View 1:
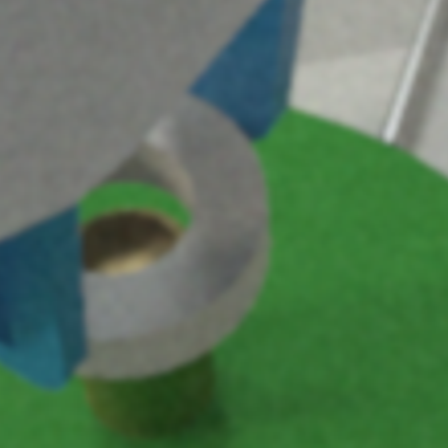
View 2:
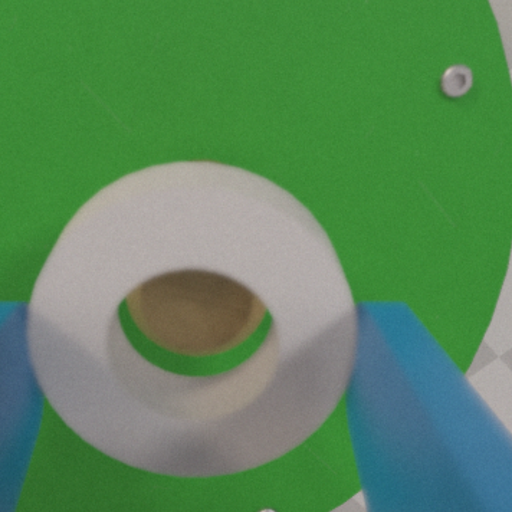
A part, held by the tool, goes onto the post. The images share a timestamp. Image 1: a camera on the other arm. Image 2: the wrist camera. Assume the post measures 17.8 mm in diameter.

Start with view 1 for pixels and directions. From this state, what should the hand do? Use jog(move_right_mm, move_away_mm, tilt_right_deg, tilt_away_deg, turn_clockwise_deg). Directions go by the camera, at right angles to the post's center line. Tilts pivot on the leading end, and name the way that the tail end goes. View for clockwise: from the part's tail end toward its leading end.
jog(0.2, -0.1, 0, -1, 0)
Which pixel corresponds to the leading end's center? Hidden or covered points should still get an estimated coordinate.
(122, 248)
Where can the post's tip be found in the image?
(125, 260)
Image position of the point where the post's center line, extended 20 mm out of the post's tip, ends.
(107, 168)
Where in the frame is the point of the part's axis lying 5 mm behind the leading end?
(117, 225)
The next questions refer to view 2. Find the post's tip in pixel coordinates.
(196, 301)
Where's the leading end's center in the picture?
(195, 310)
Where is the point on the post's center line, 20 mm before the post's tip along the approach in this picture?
(189, 391)
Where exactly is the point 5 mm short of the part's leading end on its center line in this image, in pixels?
(194, 329)
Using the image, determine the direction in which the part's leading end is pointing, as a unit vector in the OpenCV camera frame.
[0.00, -0.51, 0.86]
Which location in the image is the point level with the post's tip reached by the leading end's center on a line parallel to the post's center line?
(196, 300)
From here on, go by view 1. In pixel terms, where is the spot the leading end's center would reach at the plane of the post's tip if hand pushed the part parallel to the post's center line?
(124, 260)
